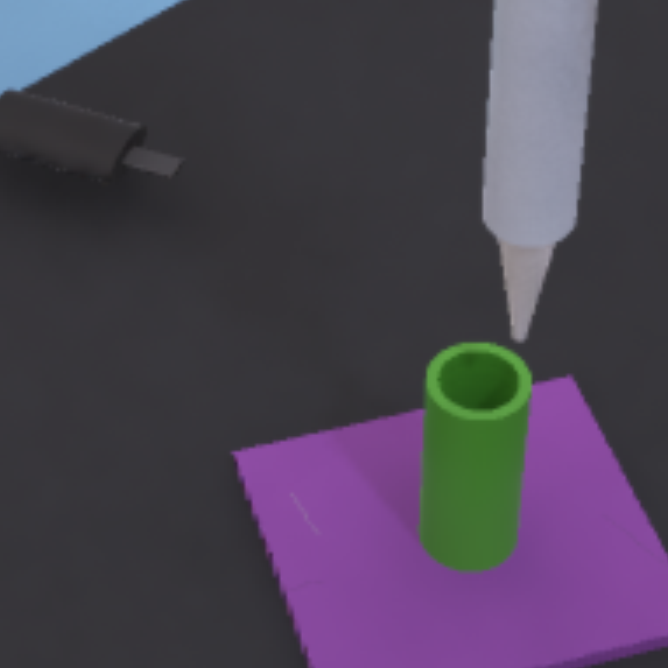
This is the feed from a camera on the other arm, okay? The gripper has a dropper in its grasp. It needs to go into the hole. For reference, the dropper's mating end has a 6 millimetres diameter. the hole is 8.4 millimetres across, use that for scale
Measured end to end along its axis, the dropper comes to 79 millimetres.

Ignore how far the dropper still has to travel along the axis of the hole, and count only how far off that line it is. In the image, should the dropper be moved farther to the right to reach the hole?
No
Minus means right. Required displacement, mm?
3.7 mm
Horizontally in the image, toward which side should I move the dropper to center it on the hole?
The left.
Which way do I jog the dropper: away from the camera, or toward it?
away
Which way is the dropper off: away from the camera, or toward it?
toward
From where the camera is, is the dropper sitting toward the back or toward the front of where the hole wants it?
front
